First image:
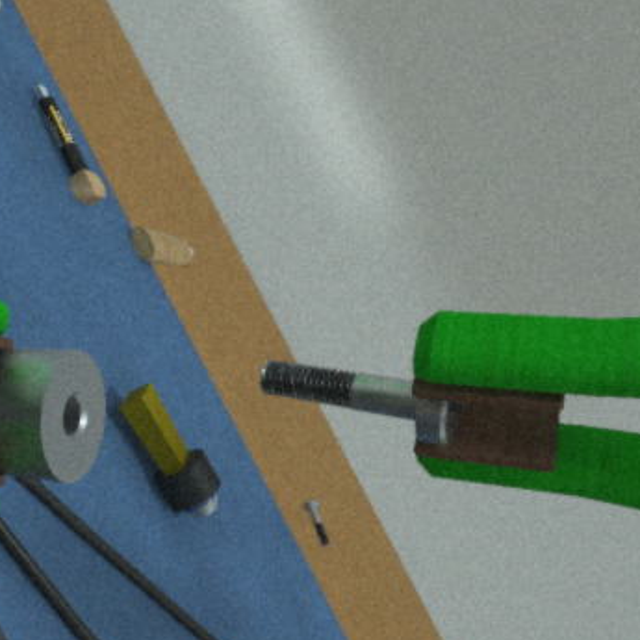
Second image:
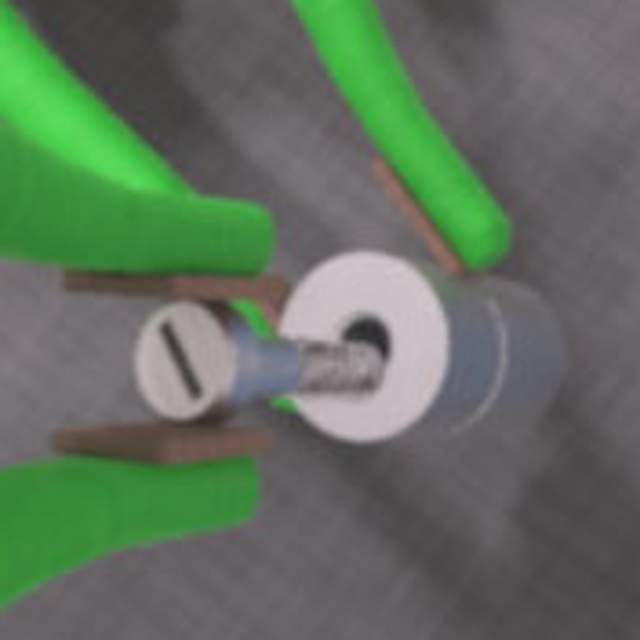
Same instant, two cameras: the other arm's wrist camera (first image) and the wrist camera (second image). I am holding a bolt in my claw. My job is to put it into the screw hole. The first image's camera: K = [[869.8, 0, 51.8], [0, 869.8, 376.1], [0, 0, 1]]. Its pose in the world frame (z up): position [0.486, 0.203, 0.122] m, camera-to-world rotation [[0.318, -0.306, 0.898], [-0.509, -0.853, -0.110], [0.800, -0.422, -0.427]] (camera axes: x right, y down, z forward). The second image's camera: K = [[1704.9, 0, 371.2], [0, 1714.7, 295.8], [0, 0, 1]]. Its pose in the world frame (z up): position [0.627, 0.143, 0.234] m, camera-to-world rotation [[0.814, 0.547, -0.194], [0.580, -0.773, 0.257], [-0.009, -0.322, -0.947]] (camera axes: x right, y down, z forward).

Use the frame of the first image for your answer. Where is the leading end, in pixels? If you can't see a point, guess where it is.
(267,376)
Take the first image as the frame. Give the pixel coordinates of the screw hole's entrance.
(75,416)
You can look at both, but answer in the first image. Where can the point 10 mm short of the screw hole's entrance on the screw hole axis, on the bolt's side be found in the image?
(139,422)
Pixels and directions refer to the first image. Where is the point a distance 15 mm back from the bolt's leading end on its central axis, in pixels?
(378,394)
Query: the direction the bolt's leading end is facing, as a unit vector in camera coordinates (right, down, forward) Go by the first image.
[-0.79, -0.15, 0.59]
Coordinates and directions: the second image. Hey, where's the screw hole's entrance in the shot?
(361,346)
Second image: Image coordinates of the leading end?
(361,373)
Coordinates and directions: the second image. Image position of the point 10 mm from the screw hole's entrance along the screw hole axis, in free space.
(317,342)
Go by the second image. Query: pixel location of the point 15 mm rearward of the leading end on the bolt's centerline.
(255,365)
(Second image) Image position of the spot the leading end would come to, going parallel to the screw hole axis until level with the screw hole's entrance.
(466,378)
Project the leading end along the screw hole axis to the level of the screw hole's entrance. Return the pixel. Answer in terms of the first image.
(107,368)
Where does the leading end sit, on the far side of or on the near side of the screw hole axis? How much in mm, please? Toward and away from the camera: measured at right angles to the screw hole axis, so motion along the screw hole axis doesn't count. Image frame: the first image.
9.2 mm to the far side
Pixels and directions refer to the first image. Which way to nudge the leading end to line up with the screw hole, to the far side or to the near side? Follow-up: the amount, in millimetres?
9.2 mm to the near side
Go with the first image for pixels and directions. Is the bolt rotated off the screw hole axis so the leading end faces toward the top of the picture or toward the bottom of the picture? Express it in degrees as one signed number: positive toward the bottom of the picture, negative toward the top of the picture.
-6
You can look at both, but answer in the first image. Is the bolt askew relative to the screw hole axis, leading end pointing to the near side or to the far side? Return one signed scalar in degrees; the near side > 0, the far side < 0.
-6
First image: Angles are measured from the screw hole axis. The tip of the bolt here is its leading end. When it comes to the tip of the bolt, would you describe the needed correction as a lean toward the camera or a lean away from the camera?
Toward
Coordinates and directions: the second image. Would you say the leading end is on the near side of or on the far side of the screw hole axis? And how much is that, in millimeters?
11.5 mm to the near side
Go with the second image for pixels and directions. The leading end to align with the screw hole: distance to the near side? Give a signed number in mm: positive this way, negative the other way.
-11.5
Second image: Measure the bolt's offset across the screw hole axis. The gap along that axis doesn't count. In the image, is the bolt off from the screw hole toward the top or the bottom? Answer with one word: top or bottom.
bottom
